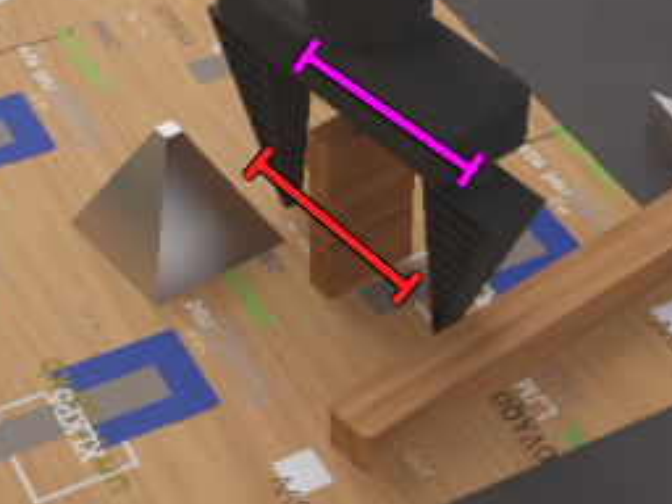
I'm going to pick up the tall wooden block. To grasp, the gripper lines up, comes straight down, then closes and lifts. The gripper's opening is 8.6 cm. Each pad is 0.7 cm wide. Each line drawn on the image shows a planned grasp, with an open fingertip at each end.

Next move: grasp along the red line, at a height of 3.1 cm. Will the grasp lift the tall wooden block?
Yes
